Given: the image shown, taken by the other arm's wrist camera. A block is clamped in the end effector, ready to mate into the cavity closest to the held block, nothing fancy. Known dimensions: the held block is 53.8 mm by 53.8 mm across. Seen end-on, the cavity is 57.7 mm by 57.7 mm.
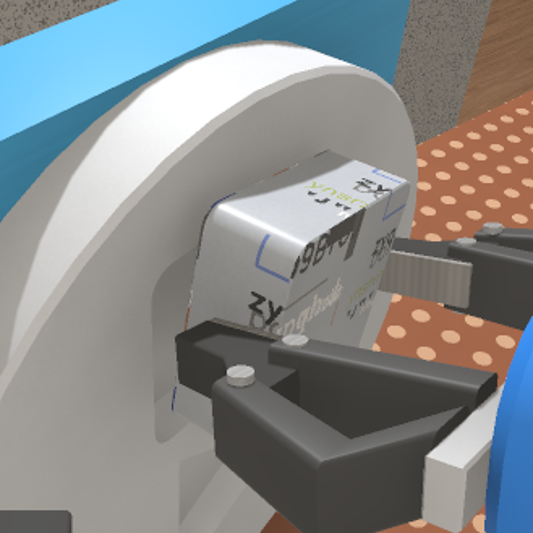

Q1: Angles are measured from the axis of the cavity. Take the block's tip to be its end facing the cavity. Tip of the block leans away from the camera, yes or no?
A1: No
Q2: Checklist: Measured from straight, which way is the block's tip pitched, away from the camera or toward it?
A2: The tip is pitched 3° toward the camera.
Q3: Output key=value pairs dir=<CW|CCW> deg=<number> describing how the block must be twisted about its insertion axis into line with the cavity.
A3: dir=CCW deg=12
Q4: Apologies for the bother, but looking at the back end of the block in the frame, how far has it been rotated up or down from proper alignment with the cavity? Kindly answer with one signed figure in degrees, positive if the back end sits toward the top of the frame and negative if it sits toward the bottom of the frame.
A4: +3°
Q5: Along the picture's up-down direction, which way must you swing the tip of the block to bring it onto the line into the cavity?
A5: Upward
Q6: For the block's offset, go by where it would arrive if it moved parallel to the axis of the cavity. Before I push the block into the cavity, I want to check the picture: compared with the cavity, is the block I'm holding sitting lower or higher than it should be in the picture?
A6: higher
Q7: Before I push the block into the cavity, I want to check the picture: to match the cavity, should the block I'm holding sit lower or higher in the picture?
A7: lower
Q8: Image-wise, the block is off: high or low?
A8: High
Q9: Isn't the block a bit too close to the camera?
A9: Yes
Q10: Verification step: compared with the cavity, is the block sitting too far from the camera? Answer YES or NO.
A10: NO
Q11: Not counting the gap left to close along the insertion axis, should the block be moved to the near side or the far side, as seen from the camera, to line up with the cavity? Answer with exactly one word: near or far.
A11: far
